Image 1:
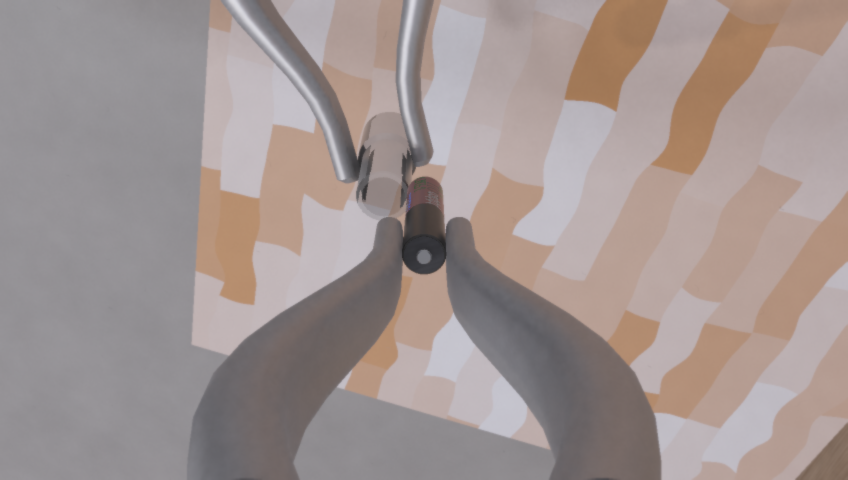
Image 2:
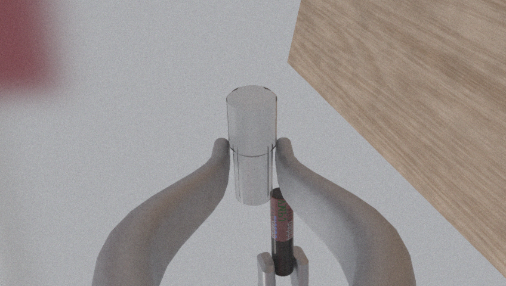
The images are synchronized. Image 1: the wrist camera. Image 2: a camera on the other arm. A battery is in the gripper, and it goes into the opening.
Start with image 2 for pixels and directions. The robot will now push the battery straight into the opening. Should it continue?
No. Tilt the battery's rear end 7° away from the camera, pivoting on its leading end. Shift the battery 12 mm left and 2 mm towards the camera. Then push it straight in.
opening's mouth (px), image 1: [383, 197]
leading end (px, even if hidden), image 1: [425, 193]
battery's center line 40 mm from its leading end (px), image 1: [424, 248]
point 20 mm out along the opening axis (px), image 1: [379, 230]
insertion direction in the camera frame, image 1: [0.00, -0.50, 0.87]
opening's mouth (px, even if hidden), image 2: [253, 194]
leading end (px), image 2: [281, 192]
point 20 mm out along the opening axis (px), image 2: [254, 227]
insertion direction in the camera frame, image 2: [-0.02, -0.84, -0.54]
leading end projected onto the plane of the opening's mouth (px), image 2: [281, 191]
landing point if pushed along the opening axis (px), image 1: [425, 192]

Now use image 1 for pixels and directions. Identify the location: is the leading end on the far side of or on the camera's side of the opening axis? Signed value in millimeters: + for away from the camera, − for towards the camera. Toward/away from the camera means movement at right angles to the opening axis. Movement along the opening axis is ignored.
-2

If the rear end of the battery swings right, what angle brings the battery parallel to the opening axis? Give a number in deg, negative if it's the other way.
+1
